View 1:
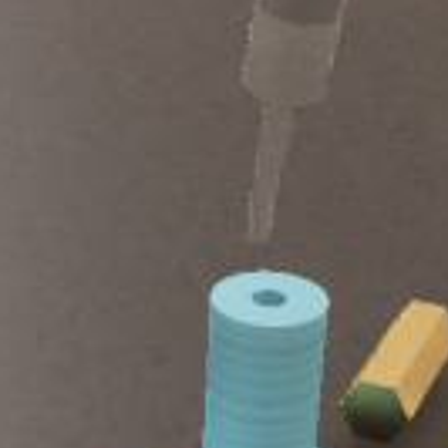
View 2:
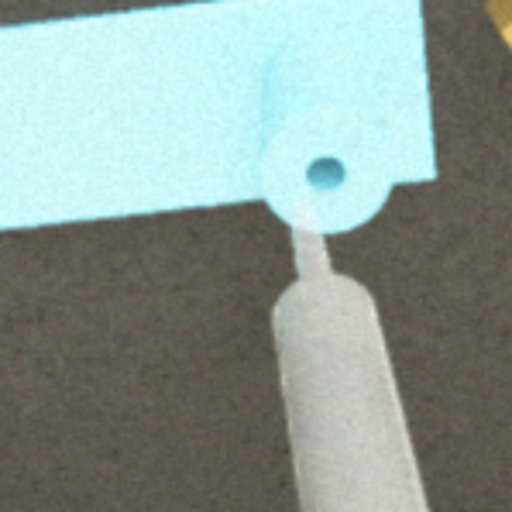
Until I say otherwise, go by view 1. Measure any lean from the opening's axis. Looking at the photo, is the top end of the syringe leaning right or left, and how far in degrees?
Right, 7°

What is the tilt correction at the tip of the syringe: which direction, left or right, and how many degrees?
Right, 7°

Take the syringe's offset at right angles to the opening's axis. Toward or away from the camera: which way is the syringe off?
Toward the camera

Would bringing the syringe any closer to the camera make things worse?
Yes

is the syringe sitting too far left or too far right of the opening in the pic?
too far left

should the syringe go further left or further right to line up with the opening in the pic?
further right
